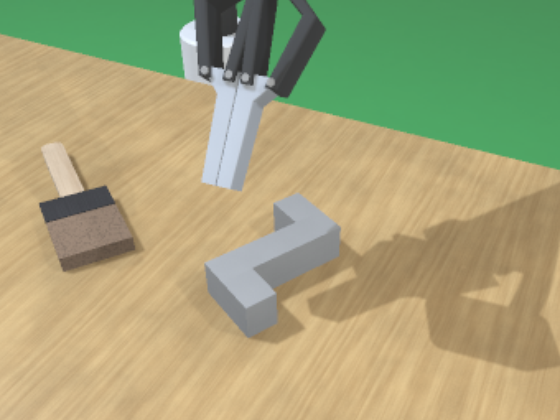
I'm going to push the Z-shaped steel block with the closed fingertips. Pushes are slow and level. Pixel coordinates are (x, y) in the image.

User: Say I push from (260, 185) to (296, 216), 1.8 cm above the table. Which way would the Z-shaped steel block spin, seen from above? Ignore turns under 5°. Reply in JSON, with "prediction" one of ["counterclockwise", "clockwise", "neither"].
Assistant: {"prediction": "clockwise"}
